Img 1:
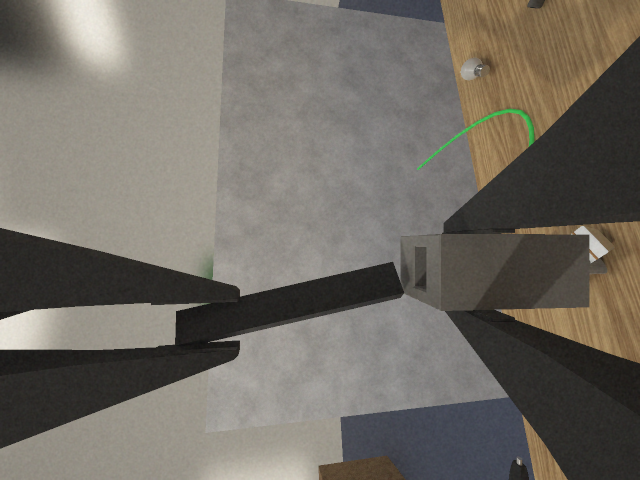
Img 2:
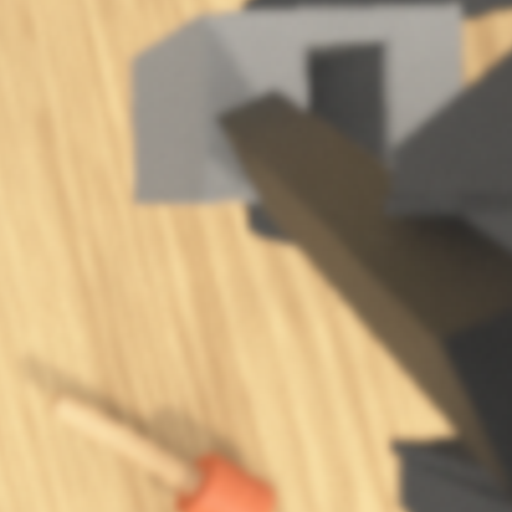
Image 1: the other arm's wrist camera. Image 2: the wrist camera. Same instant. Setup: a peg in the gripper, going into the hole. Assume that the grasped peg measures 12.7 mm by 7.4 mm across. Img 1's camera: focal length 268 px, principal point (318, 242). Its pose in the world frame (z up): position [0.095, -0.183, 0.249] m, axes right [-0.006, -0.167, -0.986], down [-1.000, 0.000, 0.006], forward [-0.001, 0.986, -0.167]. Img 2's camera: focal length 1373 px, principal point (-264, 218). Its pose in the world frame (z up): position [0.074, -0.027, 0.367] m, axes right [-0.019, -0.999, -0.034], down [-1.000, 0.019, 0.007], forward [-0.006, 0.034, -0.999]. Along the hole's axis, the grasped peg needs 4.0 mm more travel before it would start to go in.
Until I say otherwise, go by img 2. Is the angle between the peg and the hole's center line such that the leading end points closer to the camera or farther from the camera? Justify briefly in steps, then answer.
Leading end at (268, 148)
50 mm back along its center line: (382, 253)
If it were straight, that would be at (434, 120)
The difference has a component of 74.3 px closer to the camera
At about 12.52 px/mm, that's 74.3 / 12.52 = 5.9 mm
Its rear end leans asin(5.9 / 50) = 7° that way, so its leading end points farther from the camera
Answer: Farther

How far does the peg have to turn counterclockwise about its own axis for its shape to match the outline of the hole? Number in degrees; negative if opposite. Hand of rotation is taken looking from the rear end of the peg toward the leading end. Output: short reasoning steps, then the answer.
Across its leading end, its midline runs from (239, 163) to (298, 134)
Matched to the hole, that would run from (235, 149) to (301, 148)
So it's rolled about 27° counterclockwise
Answer: -27

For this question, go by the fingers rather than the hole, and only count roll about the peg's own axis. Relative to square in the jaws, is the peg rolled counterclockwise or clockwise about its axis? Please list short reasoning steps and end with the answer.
Across its leading end, its midline runs from (239, 163) to (298, 134)
Square in the fingers, that would run from (235, 149) to (301, 148)
So it's rolled about 27° counterclockwise
Answer: Counterclockwise

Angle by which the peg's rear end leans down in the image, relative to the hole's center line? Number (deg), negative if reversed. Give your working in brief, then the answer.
Leading end at (268, 148)
50 mm back along its center line: (382, 253)
If it were straight, that would be at (434, 120)
The difference has a component of 121.1 px down in the image
At about 11.98 px/mm, that's 121.1 / 11.98 = 10.1 mm
Its rear end leans asin(10.1 / 50) = 12° that way, so its leading end points up in the image
Answer: 12

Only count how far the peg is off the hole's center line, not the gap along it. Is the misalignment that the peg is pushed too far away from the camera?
No

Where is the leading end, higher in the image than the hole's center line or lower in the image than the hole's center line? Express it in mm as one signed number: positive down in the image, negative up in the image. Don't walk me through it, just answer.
3.7
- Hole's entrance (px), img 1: (419, 267)
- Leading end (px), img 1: (396, 279)
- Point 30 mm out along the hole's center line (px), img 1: (334, 268)
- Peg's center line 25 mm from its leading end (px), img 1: (334, 294)
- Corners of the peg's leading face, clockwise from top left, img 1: (393, 261), (404, 292), (400, 297), (390, 268)
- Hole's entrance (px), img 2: (347, 100)
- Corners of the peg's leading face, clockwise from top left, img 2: (215, 117), (274, 87), (322, 180), (262, 209)
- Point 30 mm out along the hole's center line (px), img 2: (447, 76)
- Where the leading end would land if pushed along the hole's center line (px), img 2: (259, 150)
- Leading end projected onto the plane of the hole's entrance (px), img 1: (406, 279)

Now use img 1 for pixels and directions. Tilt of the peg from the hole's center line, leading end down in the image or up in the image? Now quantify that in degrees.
12° up

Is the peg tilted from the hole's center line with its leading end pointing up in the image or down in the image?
Up

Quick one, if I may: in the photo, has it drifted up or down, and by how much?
Down, 4.5 mm

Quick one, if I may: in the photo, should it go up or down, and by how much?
Up, 4.5 mm
